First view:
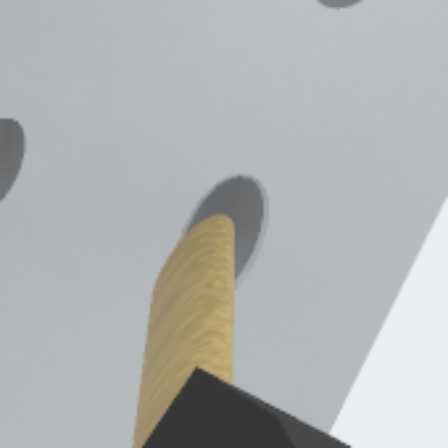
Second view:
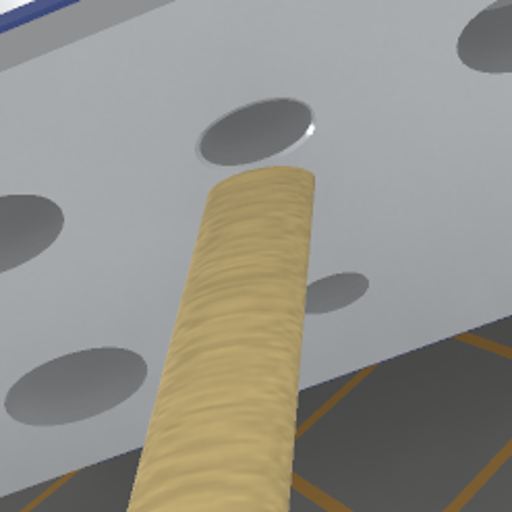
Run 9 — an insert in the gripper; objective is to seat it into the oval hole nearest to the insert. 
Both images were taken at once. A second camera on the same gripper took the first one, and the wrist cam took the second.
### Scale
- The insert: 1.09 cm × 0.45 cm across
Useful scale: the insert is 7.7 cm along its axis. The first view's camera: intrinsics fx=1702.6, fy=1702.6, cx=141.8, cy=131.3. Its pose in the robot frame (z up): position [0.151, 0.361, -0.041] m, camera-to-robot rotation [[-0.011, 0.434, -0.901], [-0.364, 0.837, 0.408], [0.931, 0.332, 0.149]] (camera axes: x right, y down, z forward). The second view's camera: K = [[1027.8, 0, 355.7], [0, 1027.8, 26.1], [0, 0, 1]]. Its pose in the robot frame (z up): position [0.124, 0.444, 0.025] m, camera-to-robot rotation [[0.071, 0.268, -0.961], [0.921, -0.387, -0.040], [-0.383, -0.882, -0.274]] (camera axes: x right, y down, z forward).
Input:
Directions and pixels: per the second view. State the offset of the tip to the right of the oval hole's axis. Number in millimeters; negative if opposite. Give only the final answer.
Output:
1.7
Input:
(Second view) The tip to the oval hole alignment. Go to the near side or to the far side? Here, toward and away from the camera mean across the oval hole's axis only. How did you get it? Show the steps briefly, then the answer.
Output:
The second view: tip at (261, 188), oval hole at (255, 134)
The first view: tip at (192, 270), oval hole at (220, 243)
Let g be the gap along the axis, d the offset away from the second view's camera, and s the offset to the right in the second view
s ≈ 1.7 mm
In the second view it looks 5.0 mm out along the axis: 0.4 g + 0.91 d - 0.02 s = 5.0
In the first view it looks 1.9 mm out along the axis: 0.43 g - 0.81 d + 0.39 s = 1.9
Solving: g = 7.3 mm, d = 2.3 mm
Answer: near side
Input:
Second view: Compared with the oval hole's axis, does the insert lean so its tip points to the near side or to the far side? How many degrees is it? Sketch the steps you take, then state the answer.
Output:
Tip at (261, 188)
30 mm back along its center line: (222, 416)
If it were straight, that would be at (224, 379)
The difference has a component of 38.7 px to the far side
At about 12.03 px/mm, that's 38.7 / 12.03 = 3.2 mm
Its tail end leans asin(3.2 / 30) = 6° that way, so its tip points to the near side
Answer: near side, 6°
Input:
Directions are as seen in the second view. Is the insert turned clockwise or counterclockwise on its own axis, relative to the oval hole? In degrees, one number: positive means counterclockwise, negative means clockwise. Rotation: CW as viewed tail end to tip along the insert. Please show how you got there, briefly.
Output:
Across its tip, its midline runs from (209, 199) to (313, 177)
Matched to the oval hole, that would run from (212, 205) to (310, 170)
So it's rolled about 9° clockwise
Answer: -9
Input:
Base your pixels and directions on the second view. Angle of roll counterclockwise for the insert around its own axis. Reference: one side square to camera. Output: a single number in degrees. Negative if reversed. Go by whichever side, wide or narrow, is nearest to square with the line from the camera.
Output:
24
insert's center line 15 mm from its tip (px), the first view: (186, 347)
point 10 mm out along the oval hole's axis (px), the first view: (227, 297)
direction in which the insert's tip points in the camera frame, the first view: [0.06, -0.29, 0.95]
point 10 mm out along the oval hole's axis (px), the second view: (245, 176)
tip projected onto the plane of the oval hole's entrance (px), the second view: (266, 157)
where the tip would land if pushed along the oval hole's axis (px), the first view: (188, 232)
